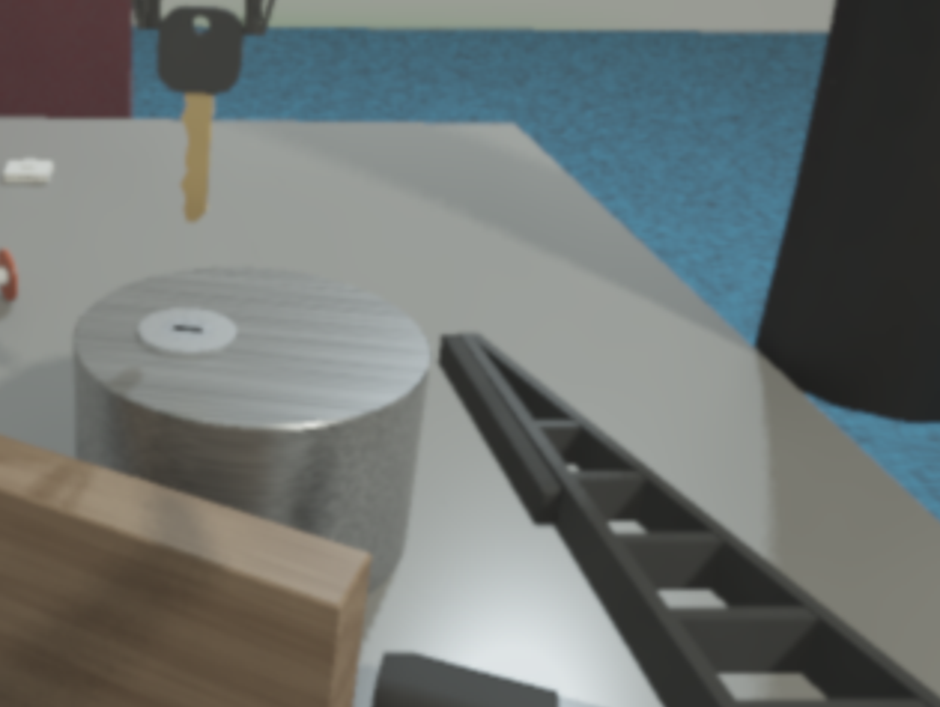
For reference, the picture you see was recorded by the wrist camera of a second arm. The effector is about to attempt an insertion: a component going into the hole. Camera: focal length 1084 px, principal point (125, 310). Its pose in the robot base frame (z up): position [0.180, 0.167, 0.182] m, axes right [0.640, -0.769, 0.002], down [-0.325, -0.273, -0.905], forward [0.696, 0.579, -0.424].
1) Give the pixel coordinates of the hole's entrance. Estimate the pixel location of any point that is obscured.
(187, 329)
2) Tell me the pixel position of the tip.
(191, 220)
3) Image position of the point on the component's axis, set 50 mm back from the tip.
(201, 20)
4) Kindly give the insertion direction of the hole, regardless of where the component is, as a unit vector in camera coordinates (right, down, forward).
[0.00, 0.91, 0.42]
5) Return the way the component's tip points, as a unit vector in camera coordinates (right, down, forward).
[-0.02, 0.92, 0.40]
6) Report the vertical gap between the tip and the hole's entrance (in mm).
27.6 mm
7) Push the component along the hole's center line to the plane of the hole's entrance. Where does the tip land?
(188, 317)
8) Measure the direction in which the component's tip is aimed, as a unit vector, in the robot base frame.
[-0.03, 0.00, -1.00]
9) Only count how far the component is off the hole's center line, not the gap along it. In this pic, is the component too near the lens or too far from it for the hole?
Too far
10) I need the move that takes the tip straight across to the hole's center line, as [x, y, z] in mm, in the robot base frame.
[-5.6, -3.8, 0.0]
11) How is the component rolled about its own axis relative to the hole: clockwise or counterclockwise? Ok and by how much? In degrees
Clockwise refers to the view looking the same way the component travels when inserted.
Hard to tell from this view: somewhere between 14.0° clockwise and 34.0° counterclockwise. I'd look again from closer, or from another side.
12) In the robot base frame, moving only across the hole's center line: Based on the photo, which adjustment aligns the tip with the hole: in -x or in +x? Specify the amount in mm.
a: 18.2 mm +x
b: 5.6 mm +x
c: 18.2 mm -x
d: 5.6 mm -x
d
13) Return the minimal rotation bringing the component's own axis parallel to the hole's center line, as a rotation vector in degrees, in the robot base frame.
[0, -2, 0]
